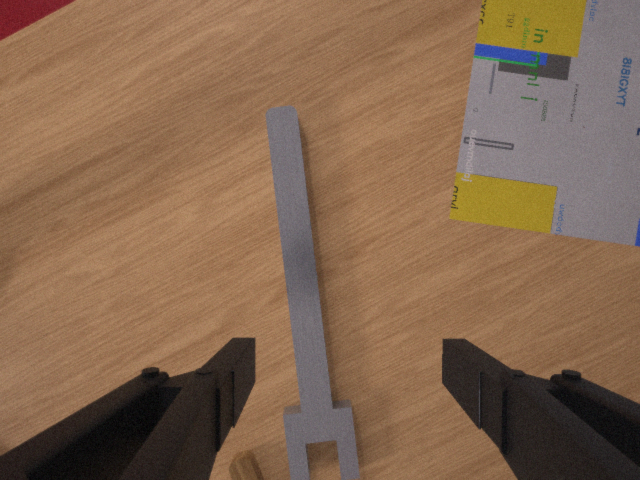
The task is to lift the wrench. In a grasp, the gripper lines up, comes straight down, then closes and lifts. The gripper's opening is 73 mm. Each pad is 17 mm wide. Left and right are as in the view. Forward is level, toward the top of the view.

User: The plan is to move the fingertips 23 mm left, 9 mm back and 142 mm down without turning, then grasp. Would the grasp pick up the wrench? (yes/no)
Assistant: yes

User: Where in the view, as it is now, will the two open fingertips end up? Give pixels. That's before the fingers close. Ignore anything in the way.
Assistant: [257, 311] and [354, 311]

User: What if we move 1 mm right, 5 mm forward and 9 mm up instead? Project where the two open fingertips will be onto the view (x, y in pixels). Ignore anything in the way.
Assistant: [254, 354] and [452, 355]
